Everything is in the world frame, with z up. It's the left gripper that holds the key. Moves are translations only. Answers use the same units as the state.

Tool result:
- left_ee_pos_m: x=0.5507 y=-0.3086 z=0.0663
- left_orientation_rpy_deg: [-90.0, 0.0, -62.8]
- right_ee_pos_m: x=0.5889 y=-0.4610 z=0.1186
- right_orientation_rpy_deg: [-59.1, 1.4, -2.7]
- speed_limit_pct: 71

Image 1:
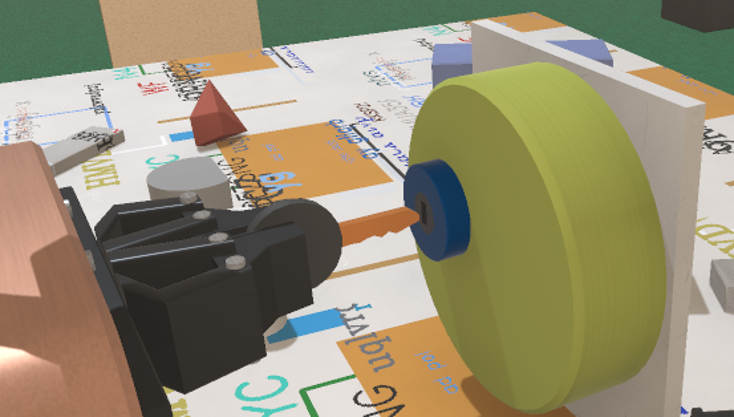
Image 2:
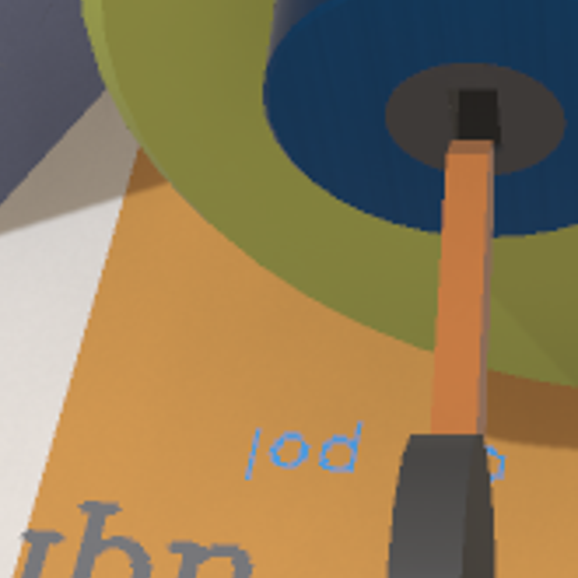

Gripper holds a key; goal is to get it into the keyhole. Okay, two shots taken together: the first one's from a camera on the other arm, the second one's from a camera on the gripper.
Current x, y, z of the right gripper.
x=0.5889 y=-0.4610 z=0.1186
